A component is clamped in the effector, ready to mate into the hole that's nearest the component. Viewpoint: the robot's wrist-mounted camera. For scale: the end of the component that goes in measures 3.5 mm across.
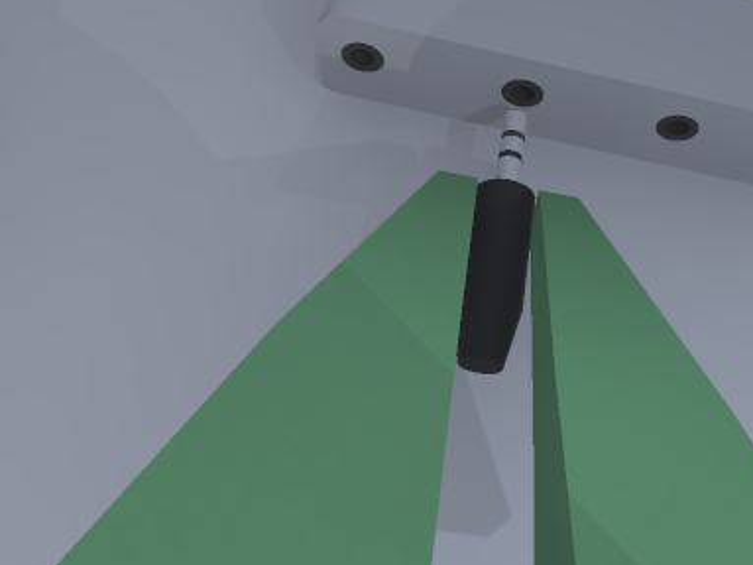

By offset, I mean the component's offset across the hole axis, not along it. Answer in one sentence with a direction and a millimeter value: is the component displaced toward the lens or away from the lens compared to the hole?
It is displaced 2.2 mm away from the lens.

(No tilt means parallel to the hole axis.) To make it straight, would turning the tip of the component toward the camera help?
No

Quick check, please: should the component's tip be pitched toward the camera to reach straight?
No
